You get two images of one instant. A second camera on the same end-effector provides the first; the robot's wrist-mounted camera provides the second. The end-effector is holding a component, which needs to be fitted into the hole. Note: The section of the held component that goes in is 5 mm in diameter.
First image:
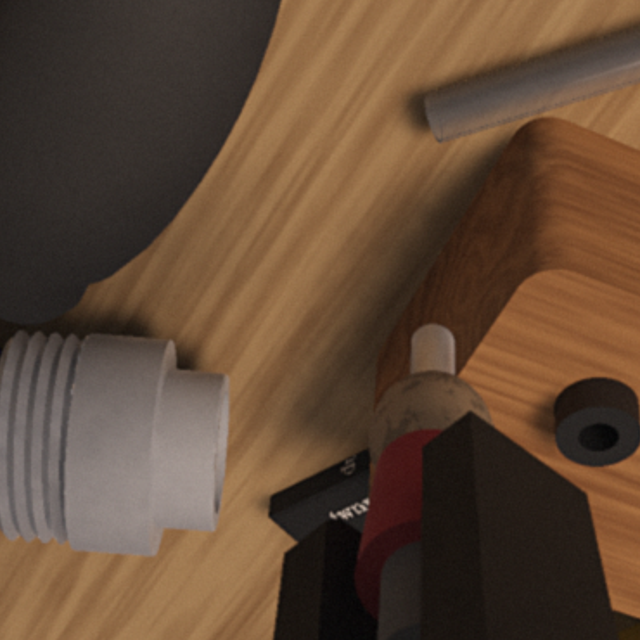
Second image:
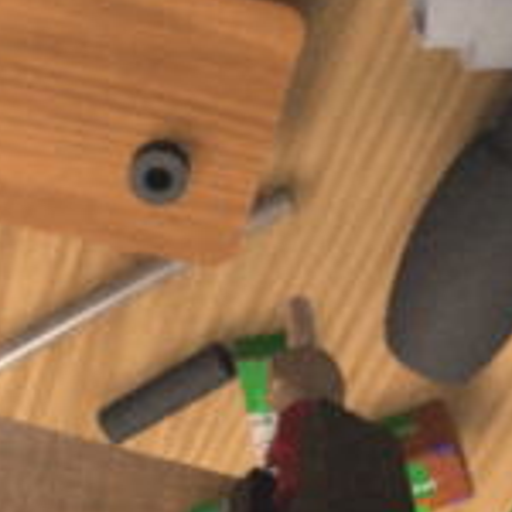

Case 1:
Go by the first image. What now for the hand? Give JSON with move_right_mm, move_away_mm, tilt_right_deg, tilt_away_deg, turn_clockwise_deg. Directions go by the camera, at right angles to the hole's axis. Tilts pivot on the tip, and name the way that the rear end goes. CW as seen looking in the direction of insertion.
{"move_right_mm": 20.0, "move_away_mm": 27.3, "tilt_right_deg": -1, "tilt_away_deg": 13, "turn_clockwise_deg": 0}

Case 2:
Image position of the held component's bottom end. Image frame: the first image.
[432, 341]

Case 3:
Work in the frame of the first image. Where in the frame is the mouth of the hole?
[598, 437]

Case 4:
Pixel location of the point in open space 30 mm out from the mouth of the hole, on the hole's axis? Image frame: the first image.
[612, 619]

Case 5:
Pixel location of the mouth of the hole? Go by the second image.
[158, 179]

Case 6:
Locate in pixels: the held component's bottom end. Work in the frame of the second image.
[298, 304]

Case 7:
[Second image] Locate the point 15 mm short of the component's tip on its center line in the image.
[304, 364]

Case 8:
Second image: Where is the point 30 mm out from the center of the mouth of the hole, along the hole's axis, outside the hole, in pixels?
[145, 261]

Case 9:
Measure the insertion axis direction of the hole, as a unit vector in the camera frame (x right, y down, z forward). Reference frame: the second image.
[-0.04, -0.63, 0.78]

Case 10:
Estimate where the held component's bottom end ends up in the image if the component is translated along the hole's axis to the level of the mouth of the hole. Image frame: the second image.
[295, 276]

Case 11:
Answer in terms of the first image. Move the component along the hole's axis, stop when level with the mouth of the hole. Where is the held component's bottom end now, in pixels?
[434, 285]

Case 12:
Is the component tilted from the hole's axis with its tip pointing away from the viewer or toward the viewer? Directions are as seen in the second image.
toward

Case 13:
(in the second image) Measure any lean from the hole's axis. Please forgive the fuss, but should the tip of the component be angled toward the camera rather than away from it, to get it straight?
No

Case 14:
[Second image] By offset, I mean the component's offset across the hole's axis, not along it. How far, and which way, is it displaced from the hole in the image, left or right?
27 mm right

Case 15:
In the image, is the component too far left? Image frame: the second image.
No
